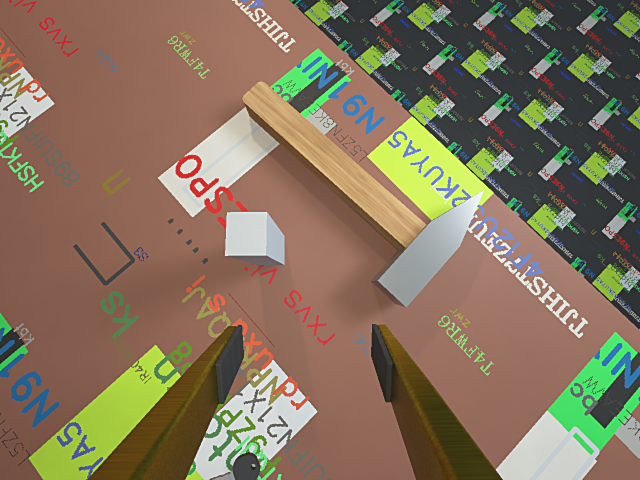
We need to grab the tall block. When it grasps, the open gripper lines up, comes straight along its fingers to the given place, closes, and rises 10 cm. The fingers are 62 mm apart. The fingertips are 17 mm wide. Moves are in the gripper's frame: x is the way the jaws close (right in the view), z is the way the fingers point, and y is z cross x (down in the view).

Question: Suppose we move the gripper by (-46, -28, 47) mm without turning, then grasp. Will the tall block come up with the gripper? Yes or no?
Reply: Yes
